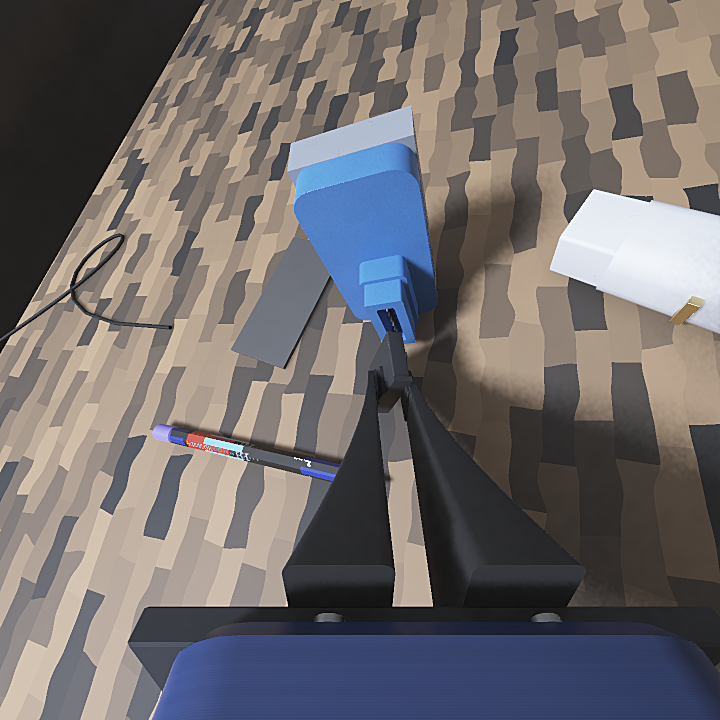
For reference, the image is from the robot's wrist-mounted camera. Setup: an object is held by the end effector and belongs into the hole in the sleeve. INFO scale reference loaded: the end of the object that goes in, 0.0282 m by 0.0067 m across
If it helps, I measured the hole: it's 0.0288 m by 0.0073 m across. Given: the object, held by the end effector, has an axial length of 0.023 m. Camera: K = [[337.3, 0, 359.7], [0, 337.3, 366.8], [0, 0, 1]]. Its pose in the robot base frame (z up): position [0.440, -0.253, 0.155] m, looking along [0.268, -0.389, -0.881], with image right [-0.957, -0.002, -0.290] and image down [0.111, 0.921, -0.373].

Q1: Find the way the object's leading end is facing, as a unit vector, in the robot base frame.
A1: [0.12, -0.99, -0.10]
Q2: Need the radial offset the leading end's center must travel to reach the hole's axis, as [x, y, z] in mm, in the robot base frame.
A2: [-4.5, 0.0, 3.3]
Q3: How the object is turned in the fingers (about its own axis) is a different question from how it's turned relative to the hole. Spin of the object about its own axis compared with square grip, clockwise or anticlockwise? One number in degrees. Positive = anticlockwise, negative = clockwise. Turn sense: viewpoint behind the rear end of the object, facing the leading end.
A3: -13
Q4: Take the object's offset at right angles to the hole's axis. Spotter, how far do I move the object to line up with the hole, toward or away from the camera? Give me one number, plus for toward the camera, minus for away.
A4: +4 mm
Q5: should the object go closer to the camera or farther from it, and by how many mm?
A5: closer to the camera, 4 mm
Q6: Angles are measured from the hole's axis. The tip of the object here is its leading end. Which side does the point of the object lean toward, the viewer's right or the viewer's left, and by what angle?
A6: The viewer's left, 6°
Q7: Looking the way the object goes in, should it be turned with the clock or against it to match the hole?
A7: Against it
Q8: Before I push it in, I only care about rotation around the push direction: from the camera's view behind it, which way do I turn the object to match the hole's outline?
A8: Counterclockwise
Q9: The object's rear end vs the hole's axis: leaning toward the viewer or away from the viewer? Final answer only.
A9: Toward
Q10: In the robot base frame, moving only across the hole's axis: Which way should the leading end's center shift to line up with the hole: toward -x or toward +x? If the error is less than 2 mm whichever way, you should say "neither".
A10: -x
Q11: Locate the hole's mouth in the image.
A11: (392, 326)
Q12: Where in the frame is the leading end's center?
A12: (384, 350)
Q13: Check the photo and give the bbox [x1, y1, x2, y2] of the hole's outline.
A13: [376, 307, 406, 341]
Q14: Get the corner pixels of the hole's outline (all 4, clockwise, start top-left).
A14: (376, 310), (393, 307), (406, 339), (391, 341)
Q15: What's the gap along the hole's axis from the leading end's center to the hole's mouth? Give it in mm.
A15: 10 mm
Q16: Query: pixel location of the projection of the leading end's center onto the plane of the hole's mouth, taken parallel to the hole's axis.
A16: (384, 331)
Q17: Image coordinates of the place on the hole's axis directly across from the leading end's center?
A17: (393, 346)
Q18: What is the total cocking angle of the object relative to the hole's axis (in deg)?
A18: 9 deg
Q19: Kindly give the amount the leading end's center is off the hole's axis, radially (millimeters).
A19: 6 mm
